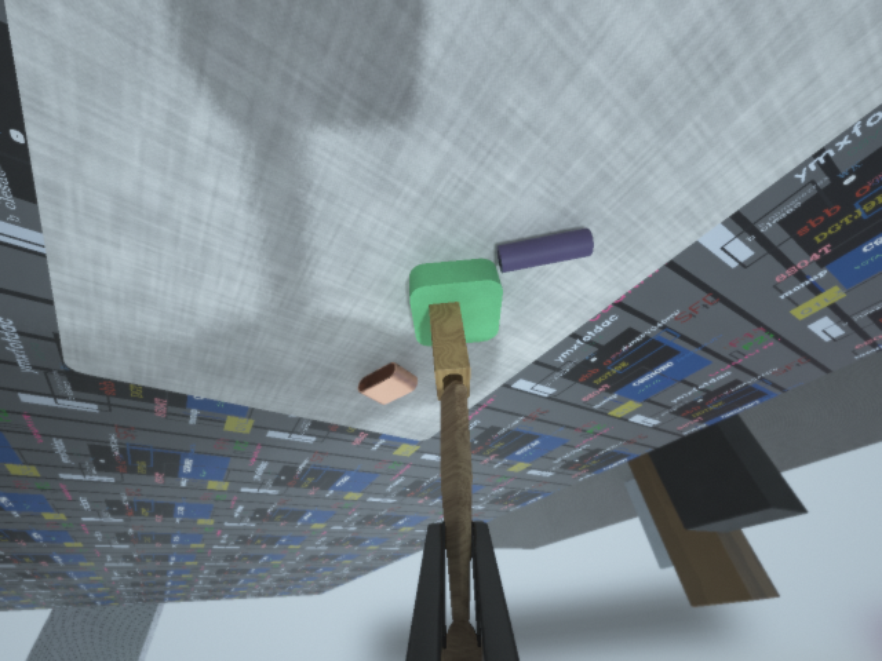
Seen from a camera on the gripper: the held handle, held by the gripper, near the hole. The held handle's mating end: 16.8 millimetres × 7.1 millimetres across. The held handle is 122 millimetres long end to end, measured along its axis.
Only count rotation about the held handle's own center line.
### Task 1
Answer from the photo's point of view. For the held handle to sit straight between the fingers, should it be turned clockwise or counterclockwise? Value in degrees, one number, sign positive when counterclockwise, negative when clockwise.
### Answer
30
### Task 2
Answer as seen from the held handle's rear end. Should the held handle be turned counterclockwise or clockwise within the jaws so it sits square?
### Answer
counterclockwise
